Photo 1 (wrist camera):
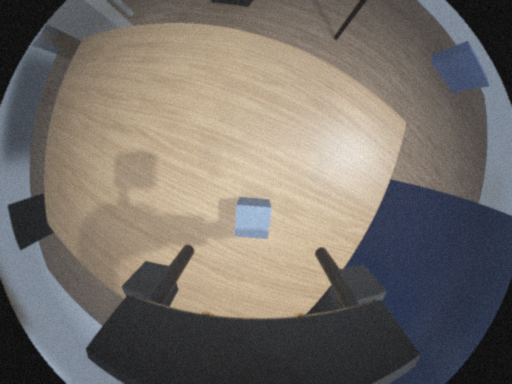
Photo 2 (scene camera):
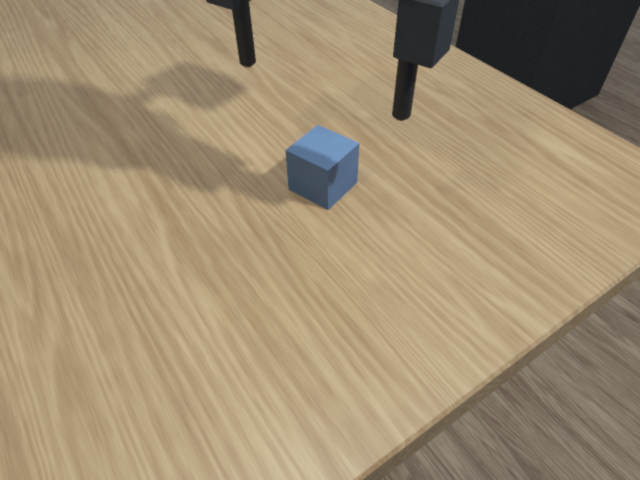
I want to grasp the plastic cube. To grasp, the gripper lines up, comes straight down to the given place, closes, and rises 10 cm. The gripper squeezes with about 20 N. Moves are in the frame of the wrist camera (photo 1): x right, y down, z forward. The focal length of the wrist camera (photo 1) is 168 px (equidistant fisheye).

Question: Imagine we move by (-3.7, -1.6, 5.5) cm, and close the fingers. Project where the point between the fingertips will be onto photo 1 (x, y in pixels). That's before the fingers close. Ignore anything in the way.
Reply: (220, 219)

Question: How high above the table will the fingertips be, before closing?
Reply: 2.2 cm

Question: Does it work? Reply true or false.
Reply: false

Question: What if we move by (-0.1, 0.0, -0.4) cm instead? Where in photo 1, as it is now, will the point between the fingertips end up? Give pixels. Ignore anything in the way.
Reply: (252, 255)

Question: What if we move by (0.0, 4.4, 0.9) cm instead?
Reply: (254, 294)

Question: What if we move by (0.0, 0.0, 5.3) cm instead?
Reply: (255, 235)

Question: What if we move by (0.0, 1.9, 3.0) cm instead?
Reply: (254, 259)
